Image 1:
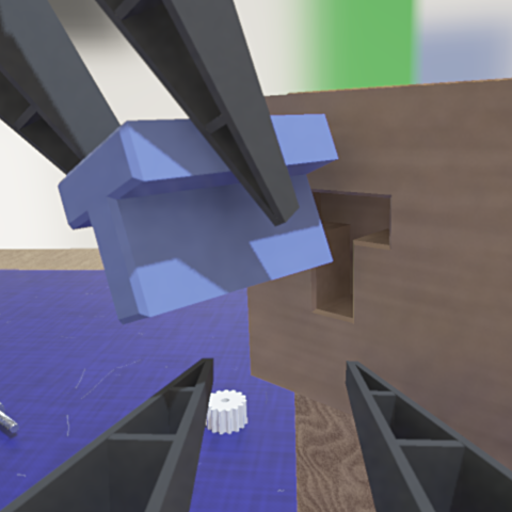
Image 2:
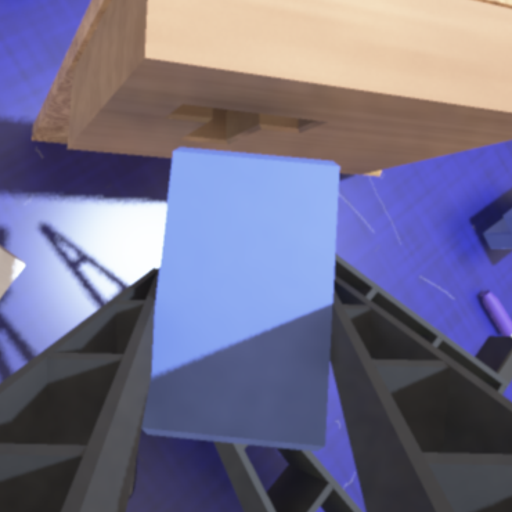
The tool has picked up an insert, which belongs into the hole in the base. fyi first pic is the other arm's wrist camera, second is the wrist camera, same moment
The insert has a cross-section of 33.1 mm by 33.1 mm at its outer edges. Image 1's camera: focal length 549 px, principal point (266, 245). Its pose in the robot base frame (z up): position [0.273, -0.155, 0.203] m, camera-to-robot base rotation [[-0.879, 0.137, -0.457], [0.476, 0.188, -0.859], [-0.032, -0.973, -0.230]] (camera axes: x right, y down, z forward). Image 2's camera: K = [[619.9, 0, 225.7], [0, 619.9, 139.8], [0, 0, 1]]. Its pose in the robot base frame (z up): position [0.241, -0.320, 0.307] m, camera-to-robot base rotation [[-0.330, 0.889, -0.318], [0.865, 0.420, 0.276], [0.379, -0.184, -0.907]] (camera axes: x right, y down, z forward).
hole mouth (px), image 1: (331, 255)
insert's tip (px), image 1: (300, 202)
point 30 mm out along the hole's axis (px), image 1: (258, 281)
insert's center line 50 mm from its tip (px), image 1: (123, 235)
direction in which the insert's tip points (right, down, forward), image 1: [0.73, -0.18, 0.67]
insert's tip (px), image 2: (252, 169)
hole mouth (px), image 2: (228, 129)
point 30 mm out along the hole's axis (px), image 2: (226, 249)
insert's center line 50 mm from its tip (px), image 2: (232, 406)
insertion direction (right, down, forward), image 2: [0.02, -0.98, 0.21]
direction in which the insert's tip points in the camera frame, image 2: [0.09, -0.97, 0.24]
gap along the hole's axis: 13 mm
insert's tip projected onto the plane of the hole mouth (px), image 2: (253, 114)
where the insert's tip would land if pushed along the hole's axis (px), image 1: (329, 196)
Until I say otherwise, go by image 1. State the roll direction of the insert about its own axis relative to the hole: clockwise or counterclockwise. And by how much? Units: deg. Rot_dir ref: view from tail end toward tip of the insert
counterclockwise, 22.1°
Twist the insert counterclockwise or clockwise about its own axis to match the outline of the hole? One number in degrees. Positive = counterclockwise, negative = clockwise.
-22.1
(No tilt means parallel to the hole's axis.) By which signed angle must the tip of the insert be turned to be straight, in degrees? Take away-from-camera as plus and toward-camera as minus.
+4.3°
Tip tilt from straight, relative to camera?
4.3° toward the camera.
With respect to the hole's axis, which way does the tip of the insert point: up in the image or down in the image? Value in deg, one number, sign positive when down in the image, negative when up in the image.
1.7
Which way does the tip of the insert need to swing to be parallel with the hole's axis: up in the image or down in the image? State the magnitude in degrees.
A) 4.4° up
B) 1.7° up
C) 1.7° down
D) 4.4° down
B
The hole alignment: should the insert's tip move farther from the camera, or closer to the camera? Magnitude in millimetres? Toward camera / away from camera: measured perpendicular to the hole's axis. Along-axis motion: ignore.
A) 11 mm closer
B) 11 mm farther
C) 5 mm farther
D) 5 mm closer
C
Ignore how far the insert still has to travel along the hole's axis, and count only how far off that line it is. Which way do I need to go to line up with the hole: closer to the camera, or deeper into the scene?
Deeper into the scene.
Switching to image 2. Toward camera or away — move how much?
15 mm away from the camera.
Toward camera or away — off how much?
15 mm toward the camera.
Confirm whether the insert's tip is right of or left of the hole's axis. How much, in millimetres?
right, 6 mm
